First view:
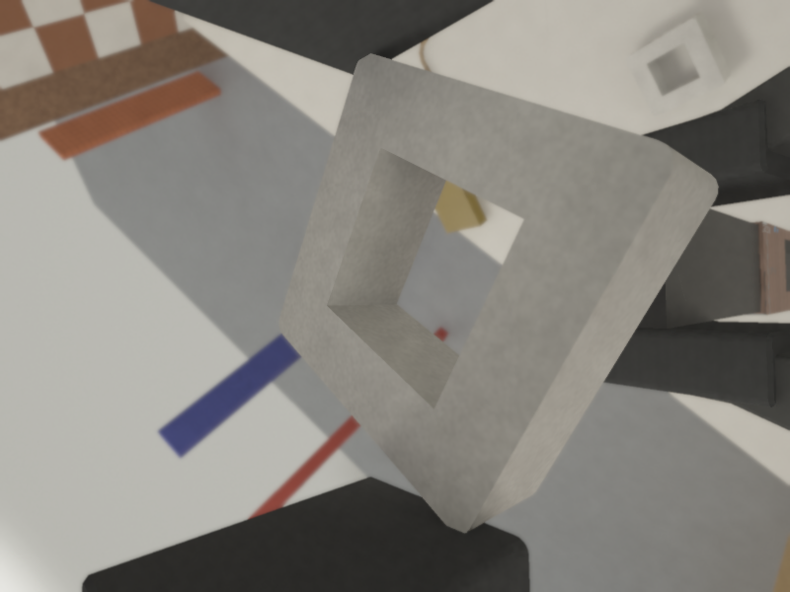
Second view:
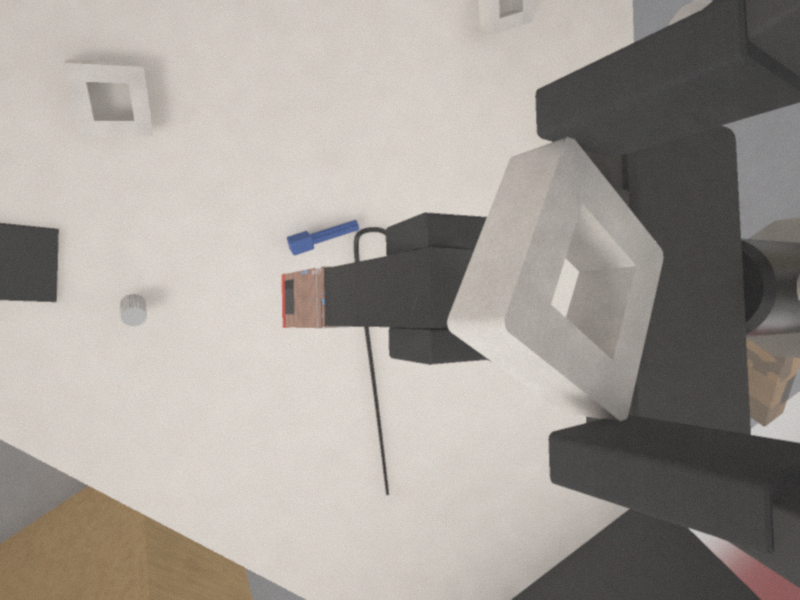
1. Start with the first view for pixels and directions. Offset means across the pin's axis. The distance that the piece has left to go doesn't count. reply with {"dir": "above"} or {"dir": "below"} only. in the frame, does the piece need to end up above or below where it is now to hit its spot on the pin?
{"dir": "above"}
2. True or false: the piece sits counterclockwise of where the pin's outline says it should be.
False.
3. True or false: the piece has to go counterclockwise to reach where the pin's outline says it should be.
True.
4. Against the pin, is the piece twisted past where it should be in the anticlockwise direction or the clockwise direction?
clockwise
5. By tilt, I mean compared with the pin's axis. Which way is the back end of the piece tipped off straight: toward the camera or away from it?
The back end is tipped toward the camera.
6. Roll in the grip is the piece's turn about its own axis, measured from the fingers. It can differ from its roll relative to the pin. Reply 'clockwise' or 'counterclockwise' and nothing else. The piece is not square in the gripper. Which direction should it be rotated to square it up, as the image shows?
counterclockwise
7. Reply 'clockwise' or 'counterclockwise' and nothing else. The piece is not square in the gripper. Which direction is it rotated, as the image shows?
clockwise
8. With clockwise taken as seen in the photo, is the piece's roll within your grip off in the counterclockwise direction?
No
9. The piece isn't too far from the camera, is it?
Yes, it is.
